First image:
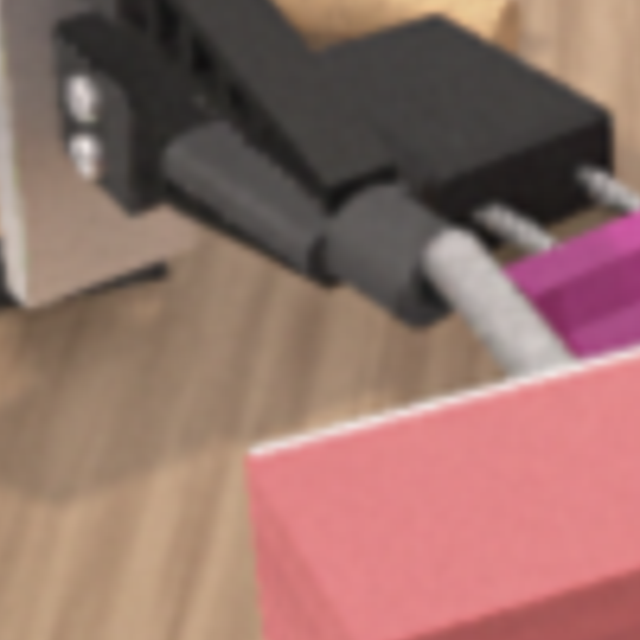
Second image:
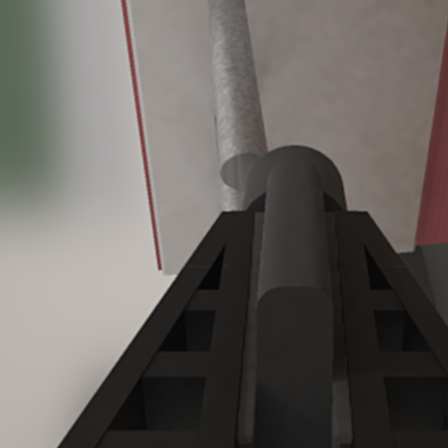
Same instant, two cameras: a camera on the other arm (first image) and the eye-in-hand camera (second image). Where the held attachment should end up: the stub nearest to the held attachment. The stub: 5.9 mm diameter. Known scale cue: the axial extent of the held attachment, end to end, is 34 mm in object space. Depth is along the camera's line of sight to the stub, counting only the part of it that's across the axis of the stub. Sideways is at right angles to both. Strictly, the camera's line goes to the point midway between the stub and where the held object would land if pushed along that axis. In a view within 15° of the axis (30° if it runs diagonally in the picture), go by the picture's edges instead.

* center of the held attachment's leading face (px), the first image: (440, 284)
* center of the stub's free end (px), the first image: (451, 257)
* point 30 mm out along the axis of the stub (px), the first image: (347, 128)
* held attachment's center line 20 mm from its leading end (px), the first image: (310, 196)
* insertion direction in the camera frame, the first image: [0.51, 0.51, -0.69]
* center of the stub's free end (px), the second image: (245, 172)
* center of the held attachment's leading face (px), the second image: (294, 190)
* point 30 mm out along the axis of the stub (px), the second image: (273, 416)
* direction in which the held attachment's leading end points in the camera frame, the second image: [0.00, -0.23, 0.97]
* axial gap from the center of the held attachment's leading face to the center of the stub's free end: 3.6 mm
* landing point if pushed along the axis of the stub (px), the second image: (290, 168)
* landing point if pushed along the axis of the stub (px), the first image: (453, 301)

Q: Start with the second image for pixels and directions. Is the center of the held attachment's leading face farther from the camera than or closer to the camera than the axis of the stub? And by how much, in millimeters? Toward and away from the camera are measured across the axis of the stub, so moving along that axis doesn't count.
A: 0.6 mm farther

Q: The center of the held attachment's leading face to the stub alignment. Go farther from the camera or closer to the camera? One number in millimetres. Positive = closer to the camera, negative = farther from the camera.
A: 0.6

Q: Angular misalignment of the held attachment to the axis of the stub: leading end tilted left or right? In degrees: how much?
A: 5° right

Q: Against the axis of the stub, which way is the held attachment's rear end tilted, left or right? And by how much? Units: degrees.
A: 5° left

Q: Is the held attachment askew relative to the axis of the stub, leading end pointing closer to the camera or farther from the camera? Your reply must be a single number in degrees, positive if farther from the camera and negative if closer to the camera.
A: 22

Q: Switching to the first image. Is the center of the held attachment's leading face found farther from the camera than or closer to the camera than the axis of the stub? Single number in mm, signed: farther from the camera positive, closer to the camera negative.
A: 4.6

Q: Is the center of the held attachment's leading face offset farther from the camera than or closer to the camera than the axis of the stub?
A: farther
